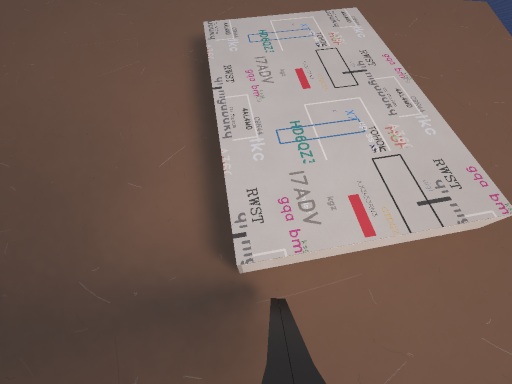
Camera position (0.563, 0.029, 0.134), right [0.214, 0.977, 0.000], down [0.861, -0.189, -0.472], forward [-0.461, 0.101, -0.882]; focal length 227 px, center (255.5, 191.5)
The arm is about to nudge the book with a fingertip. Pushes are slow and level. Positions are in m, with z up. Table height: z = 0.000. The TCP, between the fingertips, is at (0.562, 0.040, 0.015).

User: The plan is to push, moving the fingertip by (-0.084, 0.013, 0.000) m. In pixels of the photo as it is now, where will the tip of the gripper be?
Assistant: (262, 158)

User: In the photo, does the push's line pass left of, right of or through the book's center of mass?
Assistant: Left of it

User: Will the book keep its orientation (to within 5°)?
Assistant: No.

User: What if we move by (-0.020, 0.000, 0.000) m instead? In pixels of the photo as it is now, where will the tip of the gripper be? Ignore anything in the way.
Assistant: (267, 261)
